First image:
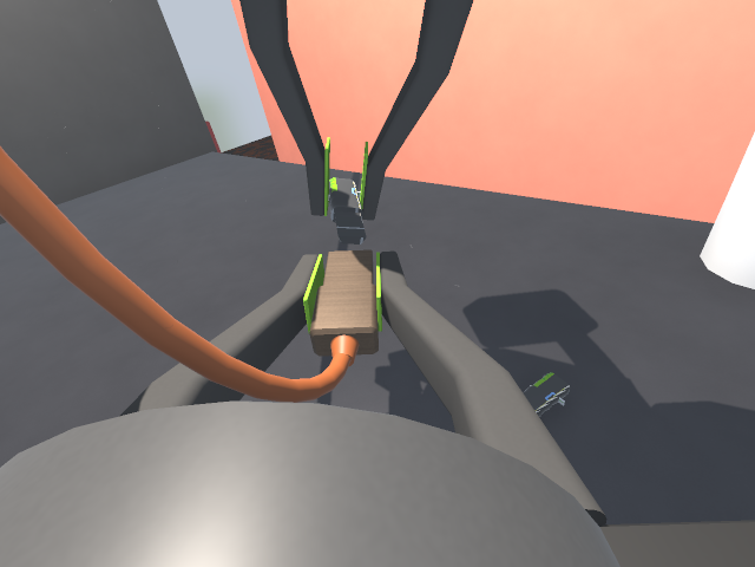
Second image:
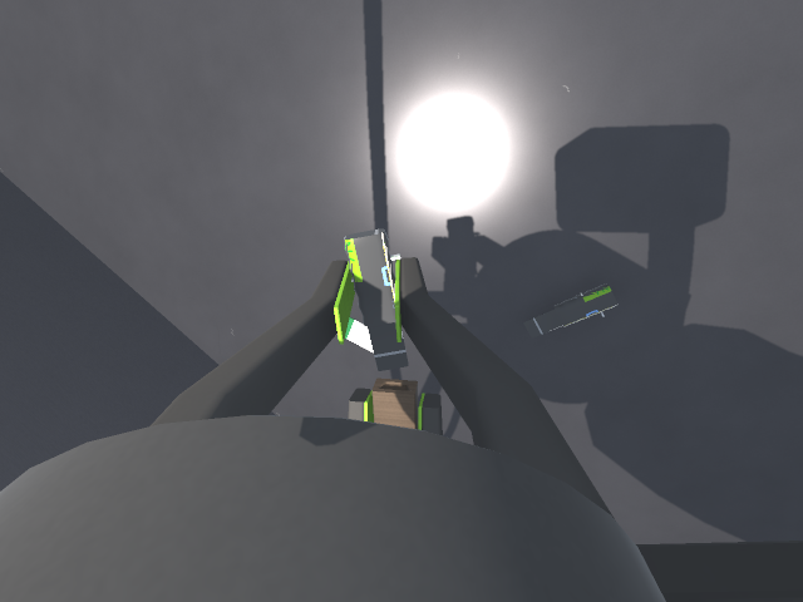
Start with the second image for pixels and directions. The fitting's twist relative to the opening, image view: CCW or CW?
CCW
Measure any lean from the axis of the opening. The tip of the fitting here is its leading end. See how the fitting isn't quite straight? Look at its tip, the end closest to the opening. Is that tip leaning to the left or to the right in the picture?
Right
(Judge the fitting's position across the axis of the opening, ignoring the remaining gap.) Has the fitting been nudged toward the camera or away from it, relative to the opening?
Toward it
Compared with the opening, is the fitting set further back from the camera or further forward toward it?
Further forward
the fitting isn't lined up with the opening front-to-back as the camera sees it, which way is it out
forward, toward the camera
